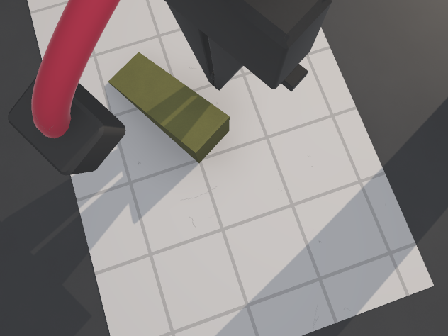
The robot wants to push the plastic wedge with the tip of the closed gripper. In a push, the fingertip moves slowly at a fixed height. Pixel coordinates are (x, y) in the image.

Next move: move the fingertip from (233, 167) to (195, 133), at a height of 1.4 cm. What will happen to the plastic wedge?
It slides along with almost no turn.
